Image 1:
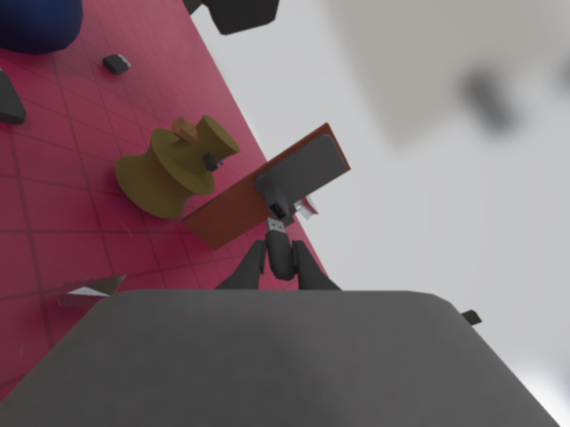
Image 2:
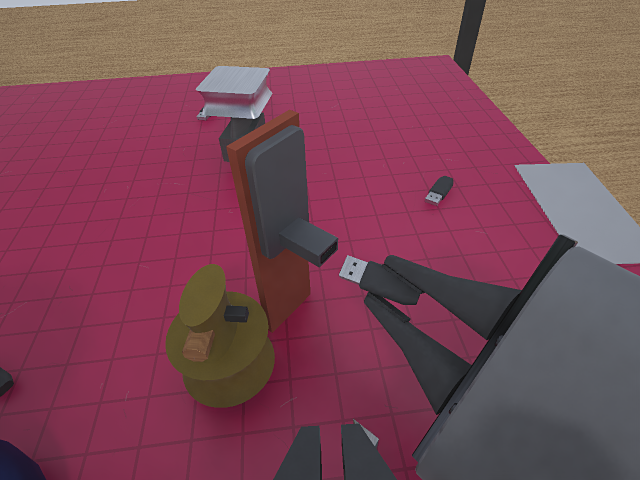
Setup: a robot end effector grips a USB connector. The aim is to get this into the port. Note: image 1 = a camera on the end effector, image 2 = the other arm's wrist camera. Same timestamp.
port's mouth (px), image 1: (277, 211)
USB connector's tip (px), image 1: (273, 222)
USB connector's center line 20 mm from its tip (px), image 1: (278, 245)
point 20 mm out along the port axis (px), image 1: (280, 228)
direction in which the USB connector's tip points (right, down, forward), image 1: [-0.19, -0.67, 0.71]
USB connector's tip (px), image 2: (343, 266)
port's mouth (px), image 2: (328, 252)
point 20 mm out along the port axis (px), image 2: (359, 269)
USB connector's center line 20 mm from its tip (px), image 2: (379, 279)
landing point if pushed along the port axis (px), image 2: (328, 257)
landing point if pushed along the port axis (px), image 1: (273, 213)

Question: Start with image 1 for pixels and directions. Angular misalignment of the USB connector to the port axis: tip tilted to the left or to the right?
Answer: left

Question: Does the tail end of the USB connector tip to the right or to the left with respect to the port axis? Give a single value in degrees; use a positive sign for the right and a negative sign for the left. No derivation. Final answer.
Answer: 5

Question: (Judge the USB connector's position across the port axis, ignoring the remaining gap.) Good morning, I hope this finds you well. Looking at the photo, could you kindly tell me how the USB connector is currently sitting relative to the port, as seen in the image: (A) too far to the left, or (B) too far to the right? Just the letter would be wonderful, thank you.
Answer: A

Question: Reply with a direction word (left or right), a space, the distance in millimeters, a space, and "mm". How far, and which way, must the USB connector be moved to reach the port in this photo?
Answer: right 4 mm

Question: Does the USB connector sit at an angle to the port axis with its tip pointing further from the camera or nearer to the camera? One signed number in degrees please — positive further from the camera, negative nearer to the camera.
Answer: -10

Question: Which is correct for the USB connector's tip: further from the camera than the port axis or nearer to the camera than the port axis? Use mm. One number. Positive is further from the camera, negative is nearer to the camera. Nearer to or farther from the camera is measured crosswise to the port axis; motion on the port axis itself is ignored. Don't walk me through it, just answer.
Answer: 2

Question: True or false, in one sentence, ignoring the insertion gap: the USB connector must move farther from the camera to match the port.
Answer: False, it must not move farther from the camera.

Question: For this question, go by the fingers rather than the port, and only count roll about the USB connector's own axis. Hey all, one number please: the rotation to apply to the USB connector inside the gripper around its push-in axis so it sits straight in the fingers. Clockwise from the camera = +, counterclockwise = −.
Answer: -33°

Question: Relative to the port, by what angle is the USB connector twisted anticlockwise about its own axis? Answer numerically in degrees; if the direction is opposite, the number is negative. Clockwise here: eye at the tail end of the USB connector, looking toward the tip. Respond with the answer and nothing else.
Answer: 24
